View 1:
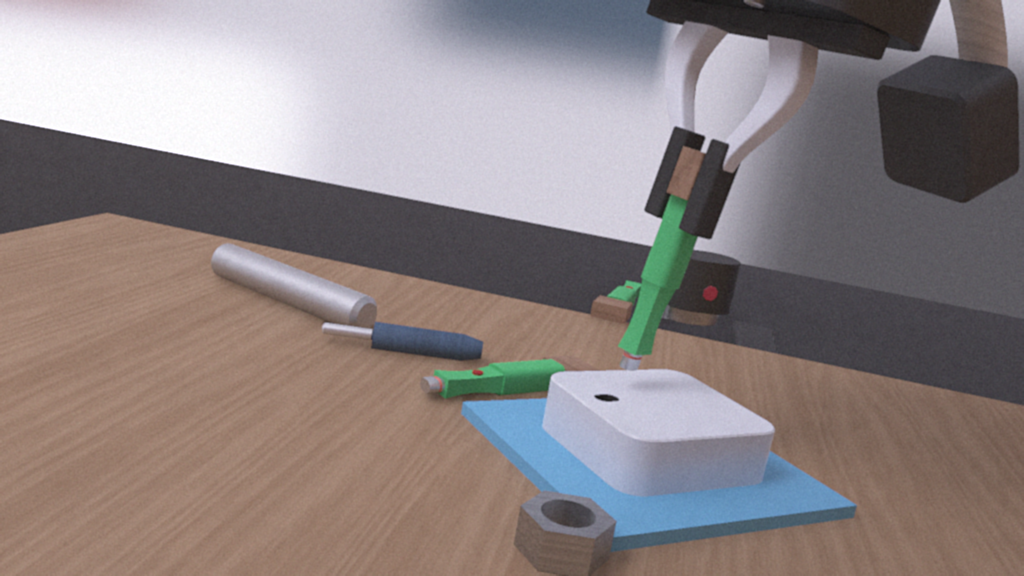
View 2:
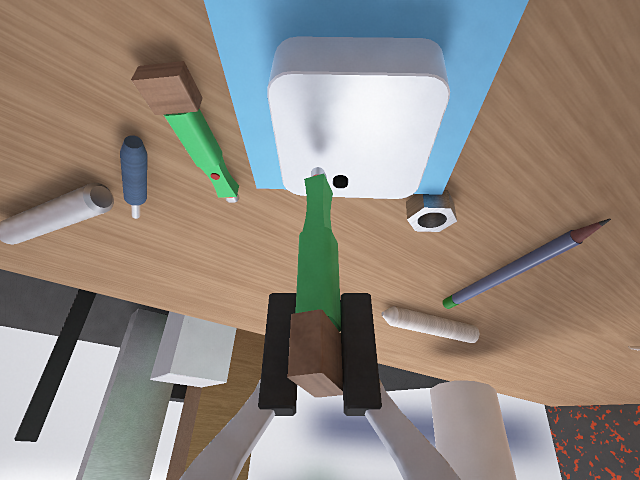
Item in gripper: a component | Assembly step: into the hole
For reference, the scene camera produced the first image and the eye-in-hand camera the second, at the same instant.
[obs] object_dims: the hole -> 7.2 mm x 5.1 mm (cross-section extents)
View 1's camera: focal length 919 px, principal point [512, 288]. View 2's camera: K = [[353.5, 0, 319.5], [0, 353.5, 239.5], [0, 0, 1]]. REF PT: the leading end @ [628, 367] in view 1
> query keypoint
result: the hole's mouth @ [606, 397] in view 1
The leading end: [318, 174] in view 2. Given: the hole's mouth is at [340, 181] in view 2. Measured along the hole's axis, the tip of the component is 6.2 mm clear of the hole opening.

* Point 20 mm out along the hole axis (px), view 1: [620, 330]
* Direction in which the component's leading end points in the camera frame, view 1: [-0.31, 0.92, 0.22]
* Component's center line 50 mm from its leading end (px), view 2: [318, 317]
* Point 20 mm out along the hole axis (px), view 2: [338, 229]
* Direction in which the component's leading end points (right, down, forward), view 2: [0.00, -0.78, 0.62]
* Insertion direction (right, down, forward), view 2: [0.06, -0.86, 0.50]
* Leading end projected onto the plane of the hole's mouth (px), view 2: [320, 159]
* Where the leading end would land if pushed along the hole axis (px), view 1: [624, 387]
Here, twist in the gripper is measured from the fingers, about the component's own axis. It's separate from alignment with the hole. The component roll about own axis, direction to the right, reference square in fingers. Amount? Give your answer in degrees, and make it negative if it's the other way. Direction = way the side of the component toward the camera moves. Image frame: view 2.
-20
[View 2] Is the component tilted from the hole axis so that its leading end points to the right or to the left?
Left
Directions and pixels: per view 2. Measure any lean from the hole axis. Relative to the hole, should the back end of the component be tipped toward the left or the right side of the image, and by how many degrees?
Toward the left side, 3 degrees
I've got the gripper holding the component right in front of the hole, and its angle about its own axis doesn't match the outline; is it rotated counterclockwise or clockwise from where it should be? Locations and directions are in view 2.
It's rotated 19° counterclockwise from where it should be.
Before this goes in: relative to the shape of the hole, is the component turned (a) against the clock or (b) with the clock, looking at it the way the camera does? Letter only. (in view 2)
a
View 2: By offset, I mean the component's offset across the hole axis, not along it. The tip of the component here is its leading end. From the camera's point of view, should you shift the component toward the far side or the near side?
The far side
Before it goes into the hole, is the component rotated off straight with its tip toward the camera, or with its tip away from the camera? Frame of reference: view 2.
It's rotated with its tip away from the camera.
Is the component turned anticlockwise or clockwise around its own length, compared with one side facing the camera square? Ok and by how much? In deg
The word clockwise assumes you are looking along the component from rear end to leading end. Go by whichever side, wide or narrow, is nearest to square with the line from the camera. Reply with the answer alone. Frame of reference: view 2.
Anticlockwise, 20 deg
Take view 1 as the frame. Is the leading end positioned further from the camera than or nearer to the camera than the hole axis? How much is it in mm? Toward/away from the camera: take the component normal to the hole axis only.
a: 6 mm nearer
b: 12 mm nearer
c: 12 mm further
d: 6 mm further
c
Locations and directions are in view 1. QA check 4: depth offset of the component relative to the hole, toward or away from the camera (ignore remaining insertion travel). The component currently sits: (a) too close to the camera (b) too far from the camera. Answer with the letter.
b
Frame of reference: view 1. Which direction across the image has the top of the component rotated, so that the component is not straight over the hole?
Right
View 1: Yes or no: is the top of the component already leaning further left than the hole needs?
no
